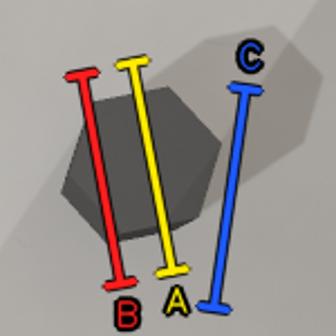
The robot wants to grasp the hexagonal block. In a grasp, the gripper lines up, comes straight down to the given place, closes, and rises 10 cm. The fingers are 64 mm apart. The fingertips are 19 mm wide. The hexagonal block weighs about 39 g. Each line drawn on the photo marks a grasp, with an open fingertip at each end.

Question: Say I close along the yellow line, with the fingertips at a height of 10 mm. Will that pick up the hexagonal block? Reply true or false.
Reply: true
